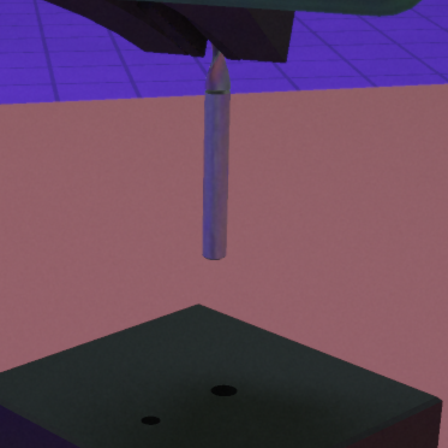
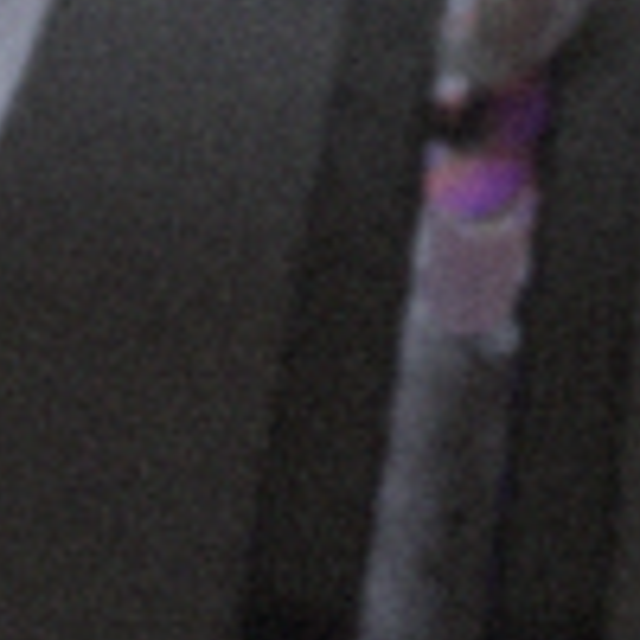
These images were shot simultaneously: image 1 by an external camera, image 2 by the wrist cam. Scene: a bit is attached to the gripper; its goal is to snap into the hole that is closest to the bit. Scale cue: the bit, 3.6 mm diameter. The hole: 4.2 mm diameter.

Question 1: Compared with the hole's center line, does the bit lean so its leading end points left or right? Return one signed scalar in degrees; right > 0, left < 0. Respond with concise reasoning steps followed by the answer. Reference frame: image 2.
Leading end at [468, 293]
30 mm back along its center line: [488, 145]
If it were straight, that would be at [490, 138]
The difference has a component of 1.5 px left
At about 34.14 px/mm, that's 1.5 / 34.14 = 0.0 mm
Its back end leans asin(0.0 / 30) = 0° that way
Answer: 0
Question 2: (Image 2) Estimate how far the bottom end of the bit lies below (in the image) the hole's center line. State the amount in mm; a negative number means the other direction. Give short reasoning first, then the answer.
Leading end at [468, 293], hole at [490, 311]
Gap along the axis ≈ 22.8 mm
Pushed straight in, it lands at [458, 365]
Its miss has a component of 53.8 px down in the image
Scale that way ≈ 20.49 px/mm
Offset = 53.8 / 20.49 = 2.6 mm
Answer: 2.6
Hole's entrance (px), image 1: [224, 390]
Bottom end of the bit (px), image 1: [214, 256]
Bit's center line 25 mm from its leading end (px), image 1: [217, 86]
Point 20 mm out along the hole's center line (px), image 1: [227, 269]
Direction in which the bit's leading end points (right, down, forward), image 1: [0.00, 0.89, 0.46]
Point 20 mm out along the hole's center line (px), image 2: [504, 241]
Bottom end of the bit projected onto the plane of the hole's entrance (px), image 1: [211, 396]
